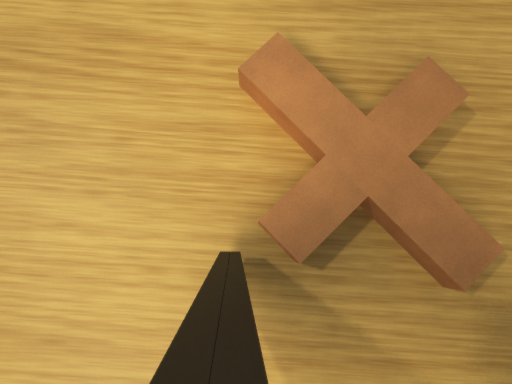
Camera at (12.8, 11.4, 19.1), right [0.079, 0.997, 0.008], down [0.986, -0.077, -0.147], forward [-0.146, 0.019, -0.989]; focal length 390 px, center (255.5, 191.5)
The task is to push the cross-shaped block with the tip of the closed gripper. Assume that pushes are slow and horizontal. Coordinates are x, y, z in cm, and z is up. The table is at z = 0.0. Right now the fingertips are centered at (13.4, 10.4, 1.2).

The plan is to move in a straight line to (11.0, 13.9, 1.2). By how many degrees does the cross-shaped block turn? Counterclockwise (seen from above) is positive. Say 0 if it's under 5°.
0

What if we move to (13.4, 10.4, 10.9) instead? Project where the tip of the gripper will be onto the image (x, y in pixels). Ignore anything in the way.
(204, 283)

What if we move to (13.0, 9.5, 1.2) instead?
(209, 258)

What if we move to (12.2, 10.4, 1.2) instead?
(230, 238)

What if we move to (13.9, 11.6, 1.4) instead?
(259, 274)

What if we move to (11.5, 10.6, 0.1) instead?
(233, 224)

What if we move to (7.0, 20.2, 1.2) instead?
(425, 114)
